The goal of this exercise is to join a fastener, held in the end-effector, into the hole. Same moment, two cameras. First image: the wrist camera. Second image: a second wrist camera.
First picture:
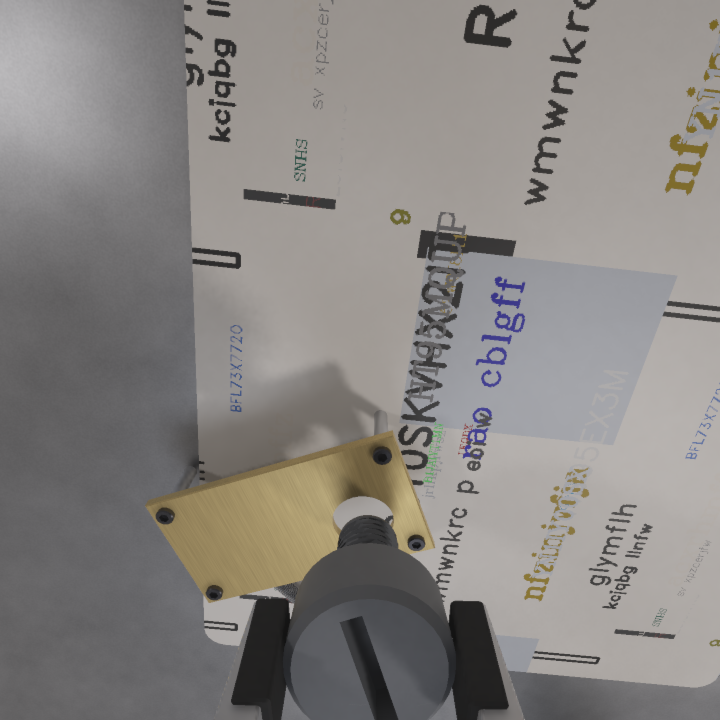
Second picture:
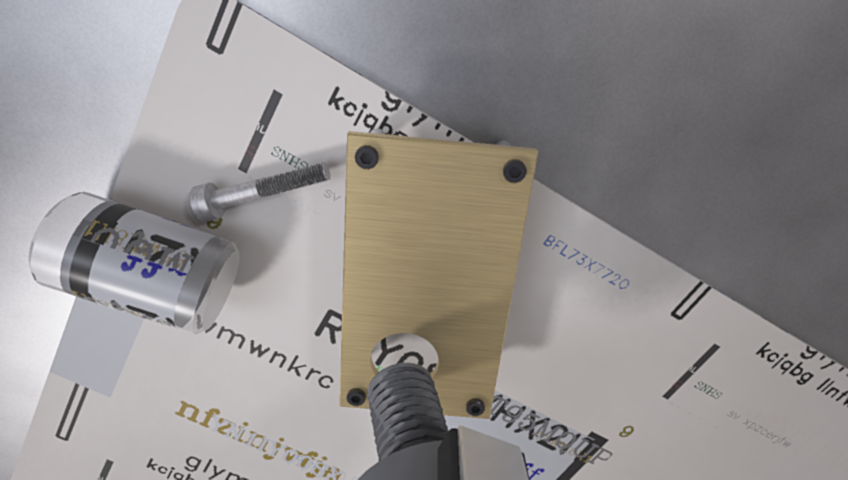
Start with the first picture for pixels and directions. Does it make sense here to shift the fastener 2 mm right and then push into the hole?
No. That move goes the wrong way. Swing the fastener's tail end 15 degrees to the far side, pivoting on its leading end. Shift the fastener 2 mm left. Then guide it straight in.
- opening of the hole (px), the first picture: (363, 521)
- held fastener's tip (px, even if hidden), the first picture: (367, 541)
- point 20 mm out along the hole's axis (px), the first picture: (362, 567)
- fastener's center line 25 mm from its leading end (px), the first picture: (368, 588)
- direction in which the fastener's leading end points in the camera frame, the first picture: [0.01, -0.14, 0.99]
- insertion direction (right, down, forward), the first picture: [0.02, -0.40, 0.92]
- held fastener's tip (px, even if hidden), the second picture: (400, 385)
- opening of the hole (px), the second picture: (404, 361)
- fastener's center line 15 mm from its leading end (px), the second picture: (409, 426)
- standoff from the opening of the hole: 9 mm
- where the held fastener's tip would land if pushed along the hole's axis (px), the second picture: (402, 365)
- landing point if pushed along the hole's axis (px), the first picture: (367, 521)
